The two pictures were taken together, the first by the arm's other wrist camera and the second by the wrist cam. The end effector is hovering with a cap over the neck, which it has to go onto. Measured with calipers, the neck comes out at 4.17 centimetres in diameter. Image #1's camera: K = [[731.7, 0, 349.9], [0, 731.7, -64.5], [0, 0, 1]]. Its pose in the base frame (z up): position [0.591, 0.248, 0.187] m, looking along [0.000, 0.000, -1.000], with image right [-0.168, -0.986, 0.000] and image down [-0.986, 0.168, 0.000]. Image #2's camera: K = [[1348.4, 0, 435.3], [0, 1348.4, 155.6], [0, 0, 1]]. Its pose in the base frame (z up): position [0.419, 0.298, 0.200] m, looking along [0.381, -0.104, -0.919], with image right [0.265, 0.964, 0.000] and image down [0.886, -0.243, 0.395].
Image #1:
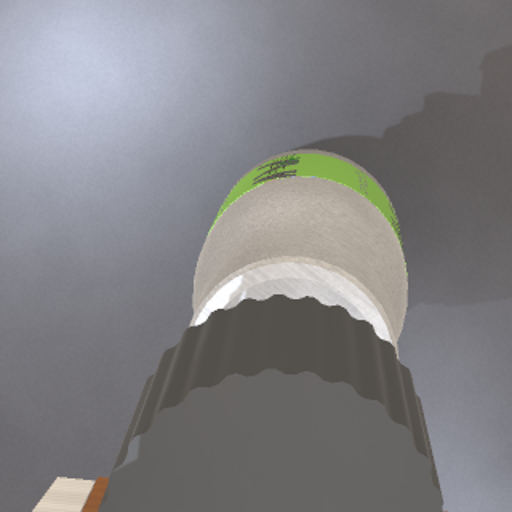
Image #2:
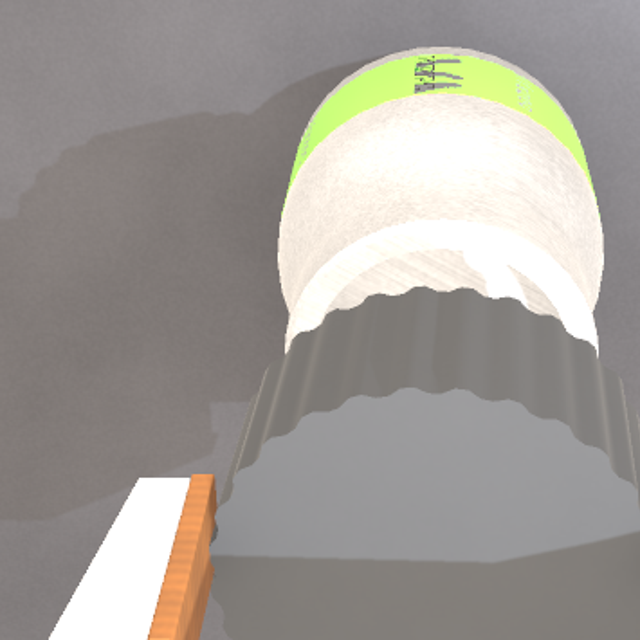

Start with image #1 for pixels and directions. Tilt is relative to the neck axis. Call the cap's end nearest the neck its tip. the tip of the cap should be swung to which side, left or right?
right
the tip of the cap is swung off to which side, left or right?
left
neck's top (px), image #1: (290,367)
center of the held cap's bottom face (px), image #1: (279,439)
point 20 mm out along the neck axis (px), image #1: (279,439)
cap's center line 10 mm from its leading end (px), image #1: (276,486)
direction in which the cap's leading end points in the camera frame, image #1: [-0.05, 0.00, 1.00]
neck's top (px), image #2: (441,364)
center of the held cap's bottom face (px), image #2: (442,462)
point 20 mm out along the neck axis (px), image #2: (442,454)
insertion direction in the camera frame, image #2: [0.00, -0.39, 0.92]
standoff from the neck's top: 20.9 mm
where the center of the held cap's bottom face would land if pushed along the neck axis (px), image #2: (441,367)
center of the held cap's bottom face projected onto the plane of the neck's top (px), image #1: (290,364)
